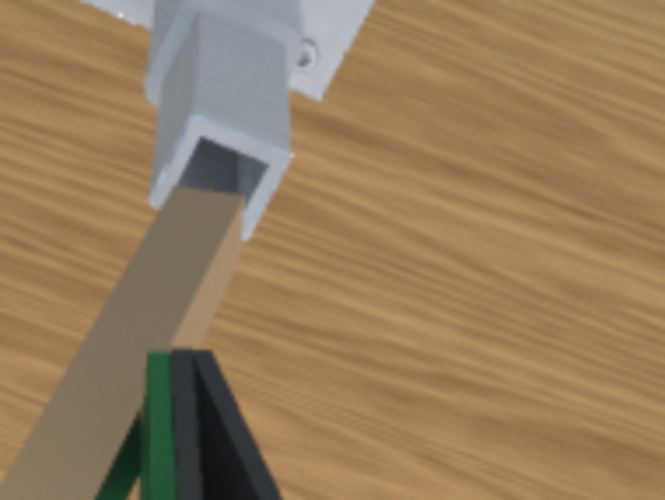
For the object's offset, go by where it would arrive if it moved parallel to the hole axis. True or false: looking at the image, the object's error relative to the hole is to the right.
False

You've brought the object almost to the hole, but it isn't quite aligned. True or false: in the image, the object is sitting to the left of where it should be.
True

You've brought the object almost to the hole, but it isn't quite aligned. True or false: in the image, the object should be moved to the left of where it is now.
False

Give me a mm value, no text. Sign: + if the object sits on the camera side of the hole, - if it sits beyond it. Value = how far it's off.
4

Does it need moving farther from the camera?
Yes.

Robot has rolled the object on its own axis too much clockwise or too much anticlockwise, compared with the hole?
anticlockwise

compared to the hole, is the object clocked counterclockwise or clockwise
counterclockwise

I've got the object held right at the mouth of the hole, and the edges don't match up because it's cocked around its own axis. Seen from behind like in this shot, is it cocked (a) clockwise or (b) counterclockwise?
b

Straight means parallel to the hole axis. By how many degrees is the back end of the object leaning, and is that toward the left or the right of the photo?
12°, toward the left.
